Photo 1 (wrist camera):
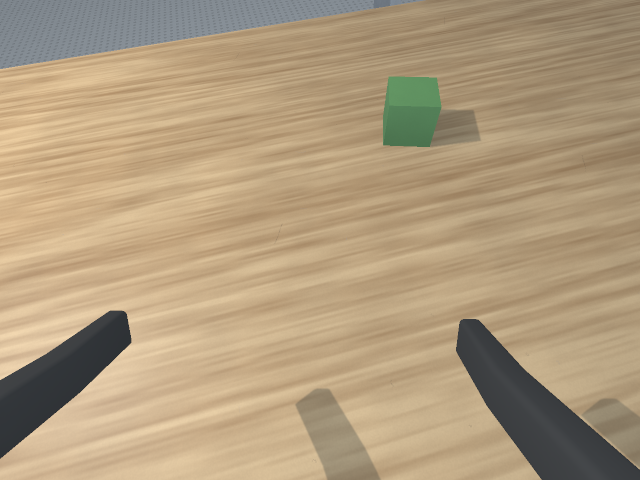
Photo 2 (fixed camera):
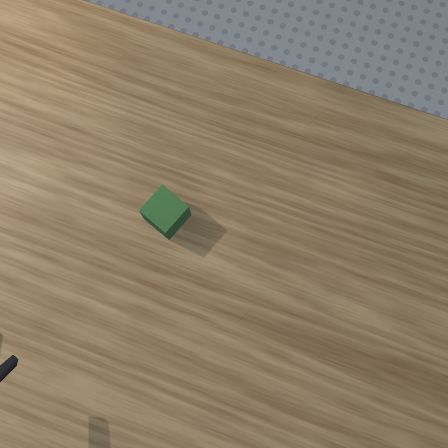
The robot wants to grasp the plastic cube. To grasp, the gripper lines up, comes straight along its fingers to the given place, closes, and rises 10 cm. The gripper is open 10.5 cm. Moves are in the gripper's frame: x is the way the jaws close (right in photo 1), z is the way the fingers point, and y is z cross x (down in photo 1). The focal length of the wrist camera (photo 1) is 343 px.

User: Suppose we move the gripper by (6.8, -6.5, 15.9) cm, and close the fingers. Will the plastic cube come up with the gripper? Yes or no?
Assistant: Yes

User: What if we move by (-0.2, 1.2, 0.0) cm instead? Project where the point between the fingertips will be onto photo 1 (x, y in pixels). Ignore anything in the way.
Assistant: (285, 364)

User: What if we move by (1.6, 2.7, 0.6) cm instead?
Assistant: (337, 390)

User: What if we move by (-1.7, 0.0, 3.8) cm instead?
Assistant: (261, 282)

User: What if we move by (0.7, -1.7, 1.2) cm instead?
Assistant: (313, 269)

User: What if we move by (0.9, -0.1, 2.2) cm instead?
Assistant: (321, 298)

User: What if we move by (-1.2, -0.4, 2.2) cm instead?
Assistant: (264, 289)

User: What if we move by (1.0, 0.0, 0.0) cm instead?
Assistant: (319, 332)

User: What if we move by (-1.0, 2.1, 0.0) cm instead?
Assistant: (262, 386)
